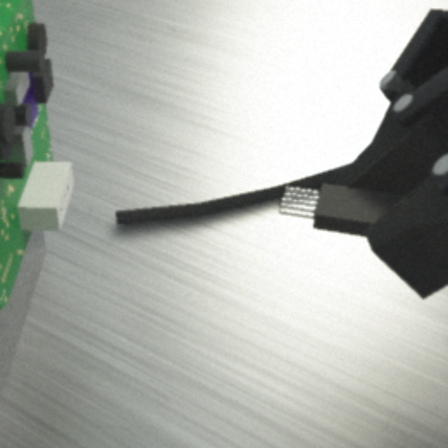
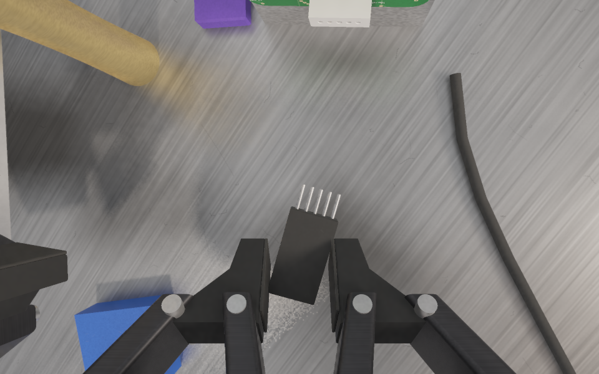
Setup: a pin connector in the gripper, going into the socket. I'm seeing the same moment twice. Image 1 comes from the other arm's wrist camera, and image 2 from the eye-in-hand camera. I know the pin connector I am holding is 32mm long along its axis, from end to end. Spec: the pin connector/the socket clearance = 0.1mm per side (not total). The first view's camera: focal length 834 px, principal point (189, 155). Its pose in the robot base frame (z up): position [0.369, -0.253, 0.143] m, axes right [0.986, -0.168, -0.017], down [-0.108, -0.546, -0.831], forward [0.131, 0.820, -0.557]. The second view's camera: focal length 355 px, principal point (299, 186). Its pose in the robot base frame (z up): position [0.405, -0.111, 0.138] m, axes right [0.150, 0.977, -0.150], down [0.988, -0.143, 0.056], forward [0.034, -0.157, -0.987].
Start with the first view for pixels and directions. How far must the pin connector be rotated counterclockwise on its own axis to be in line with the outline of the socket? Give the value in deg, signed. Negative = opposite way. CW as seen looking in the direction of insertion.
8.6
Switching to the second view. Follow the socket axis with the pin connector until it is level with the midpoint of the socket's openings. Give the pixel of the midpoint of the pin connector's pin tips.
(334, 21)
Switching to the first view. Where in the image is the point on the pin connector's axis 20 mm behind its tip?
(381, 215)
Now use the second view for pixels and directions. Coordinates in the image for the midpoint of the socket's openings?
(339, 22)
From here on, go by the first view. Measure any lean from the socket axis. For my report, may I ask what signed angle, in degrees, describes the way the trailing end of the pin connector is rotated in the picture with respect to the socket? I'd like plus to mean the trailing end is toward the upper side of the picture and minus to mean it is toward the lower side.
-7.5°
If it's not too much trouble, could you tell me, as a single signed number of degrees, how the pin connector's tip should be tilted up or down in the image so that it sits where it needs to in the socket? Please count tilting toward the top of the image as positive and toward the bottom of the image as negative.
-7.5°
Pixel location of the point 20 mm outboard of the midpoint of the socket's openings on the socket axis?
(160, 197)
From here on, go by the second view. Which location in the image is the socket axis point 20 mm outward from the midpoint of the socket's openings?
(333, 97)
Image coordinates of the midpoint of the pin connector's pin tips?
(321, 189)
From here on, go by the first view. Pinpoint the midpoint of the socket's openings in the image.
(65, 195)
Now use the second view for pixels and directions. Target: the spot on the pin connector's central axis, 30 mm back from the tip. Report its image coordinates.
(292, 289)
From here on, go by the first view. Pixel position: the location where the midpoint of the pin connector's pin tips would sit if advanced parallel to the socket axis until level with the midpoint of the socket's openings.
(64, 195)
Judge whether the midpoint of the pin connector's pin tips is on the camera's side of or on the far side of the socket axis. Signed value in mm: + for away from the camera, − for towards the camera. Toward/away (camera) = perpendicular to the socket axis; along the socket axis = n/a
-1.4
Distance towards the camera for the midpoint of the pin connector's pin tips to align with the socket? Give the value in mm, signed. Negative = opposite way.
-1.4
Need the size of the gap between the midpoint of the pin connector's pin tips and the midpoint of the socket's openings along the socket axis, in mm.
45.3 mm
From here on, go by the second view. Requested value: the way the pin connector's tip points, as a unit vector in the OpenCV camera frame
[0.27, -0.96, -0.11]
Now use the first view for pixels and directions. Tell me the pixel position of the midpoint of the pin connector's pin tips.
(282, 200)
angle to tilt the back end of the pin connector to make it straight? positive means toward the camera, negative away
-8.9°
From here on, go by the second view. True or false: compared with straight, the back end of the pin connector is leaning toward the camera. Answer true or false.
false
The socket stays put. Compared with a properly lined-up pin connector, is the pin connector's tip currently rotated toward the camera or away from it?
The tip is rotated 1.6° toward the camera.
